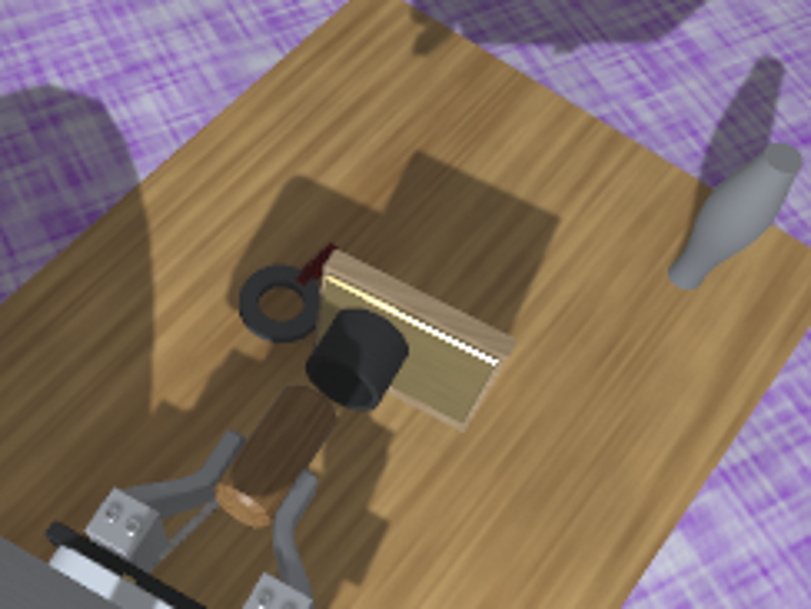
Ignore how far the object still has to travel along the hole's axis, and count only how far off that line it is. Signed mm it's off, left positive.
5 mm
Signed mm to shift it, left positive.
-5 mm
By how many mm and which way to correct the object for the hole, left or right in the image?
5 mm right
